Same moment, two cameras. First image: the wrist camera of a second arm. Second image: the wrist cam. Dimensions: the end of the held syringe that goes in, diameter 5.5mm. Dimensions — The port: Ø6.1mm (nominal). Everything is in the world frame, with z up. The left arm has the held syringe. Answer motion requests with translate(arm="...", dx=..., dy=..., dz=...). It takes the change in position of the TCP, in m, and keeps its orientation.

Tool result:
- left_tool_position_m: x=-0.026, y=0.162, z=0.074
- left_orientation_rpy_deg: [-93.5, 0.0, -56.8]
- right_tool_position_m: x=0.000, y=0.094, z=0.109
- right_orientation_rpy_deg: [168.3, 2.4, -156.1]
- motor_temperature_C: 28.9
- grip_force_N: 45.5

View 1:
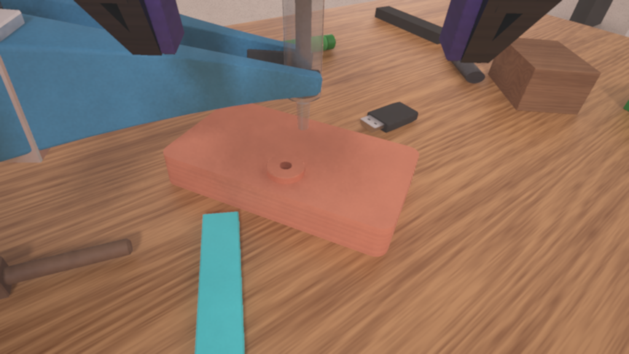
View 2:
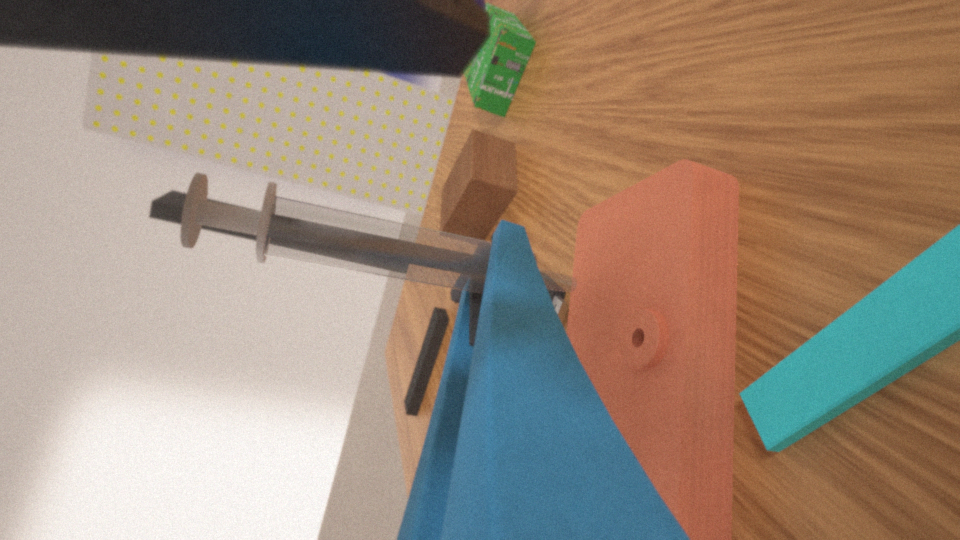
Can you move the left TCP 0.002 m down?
translate(arm="left", dx=0.000, dy=0.000, dz=-0.002)
